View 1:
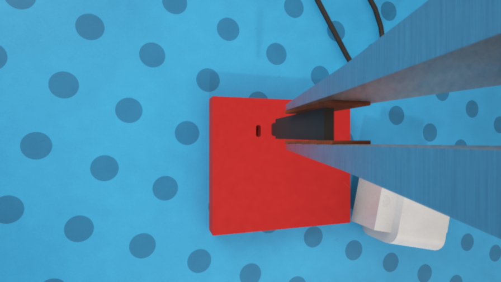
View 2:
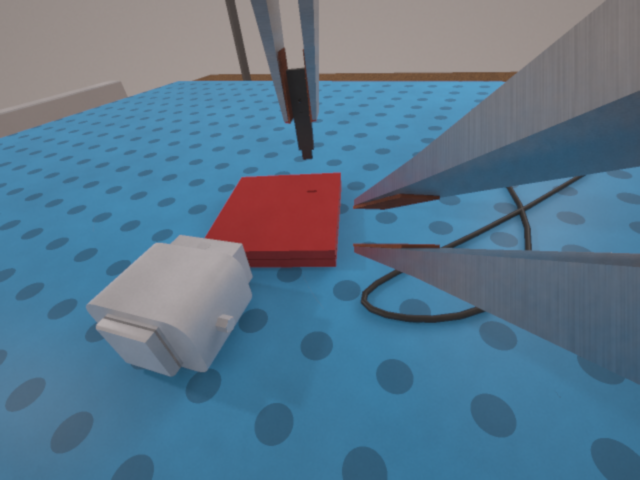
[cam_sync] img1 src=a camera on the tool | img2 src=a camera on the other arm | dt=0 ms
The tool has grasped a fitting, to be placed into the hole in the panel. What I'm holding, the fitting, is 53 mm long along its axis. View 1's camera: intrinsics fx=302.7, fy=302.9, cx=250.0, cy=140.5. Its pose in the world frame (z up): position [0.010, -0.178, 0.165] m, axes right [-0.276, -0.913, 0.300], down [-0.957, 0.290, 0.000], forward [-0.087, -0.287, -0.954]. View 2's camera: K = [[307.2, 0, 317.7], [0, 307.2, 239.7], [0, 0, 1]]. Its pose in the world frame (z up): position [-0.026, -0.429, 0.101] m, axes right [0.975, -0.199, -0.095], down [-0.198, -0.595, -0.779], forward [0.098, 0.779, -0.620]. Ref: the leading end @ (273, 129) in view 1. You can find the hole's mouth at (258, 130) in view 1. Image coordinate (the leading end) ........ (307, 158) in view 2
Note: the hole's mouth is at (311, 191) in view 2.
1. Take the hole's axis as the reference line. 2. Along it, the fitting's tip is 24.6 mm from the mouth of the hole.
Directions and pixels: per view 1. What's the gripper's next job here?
It's lined up and straight, so guide it straight in.
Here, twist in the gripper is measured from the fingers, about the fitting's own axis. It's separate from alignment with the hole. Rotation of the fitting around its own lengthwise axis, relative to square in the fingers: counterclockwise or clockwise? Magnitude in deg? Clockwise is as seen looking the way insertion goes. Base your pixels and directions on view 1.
0 deg
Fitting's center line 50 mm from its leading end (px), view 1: (324, 124)
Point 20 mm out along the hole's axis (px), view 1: (270, 129)
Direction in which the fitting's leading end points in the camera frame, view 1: [-0.30, 0.00, 0.95]
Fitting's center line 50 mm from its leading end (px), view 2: (297, 75)
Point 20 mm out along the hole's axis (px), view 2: (308, 165)
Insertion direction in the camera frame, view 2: [0.10, 0.78, 0.62]
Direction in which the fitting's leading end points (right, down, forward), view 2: [0.10, 0.78, 0.62]
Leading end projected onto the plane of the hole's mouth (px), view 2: (311, 191)
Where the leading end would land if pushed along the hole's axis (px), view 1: (258, 130)
